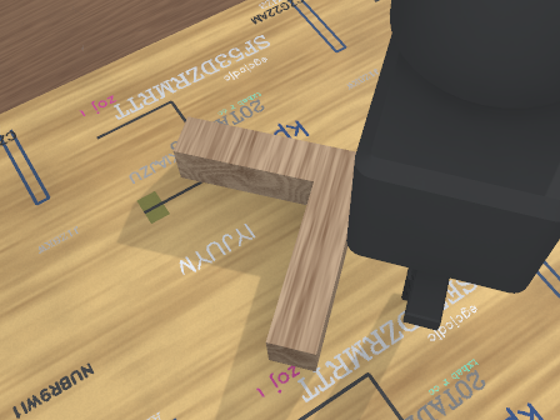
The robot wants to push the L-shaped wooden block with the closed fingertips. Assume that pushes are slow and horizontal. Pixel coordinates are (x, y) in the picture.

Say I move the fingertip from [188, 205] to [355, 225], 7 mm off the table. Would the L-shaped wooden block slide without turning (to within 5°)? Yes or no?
Yes
